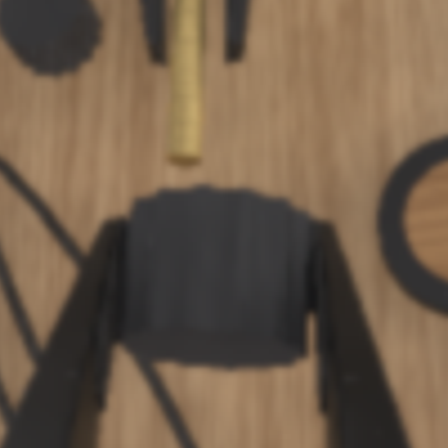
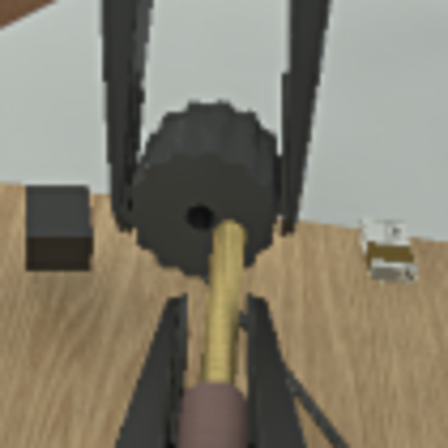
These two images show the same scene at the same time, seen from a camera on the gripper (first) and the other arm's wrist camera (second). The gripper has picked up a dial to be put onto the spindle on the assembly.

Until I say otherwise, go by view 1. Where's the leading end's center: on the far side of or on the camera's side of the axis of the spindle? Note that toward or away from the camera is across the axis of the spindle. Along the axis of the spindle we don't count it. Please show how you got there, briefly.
View 1: leading end at [221, 219], spindle at [184, 160]
View 2: leading end at [200, 218], spindle at [229, 234]
Let g be the gap along the axis, d the offset away from view 1's camera, and s the offset to the right in view 1
s ≈ 6.5 mm
In view 1 it looks 9.5 mm out along the axis: 0.92 g + 0.39 d - 0.01 s = 9.5
In view 2 it looks 2.8 mm out along the axis: 0.57 g - 0.81 d - 0.1 s = 2.8
Solving: g = 9.4 mm, d = 2.4 mm
=> far side
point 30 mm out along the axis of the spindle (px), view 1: [178, 335]
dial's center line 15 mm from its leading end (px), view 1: [214, 306]
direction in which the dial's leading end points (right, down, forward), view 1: [0.07, -0.96, 0.27]
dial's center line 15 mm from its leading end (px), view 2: [209, 179]
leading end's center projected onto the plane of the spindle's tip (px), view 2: [197, 244]
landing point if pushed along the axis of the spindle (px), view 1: [222, 167]
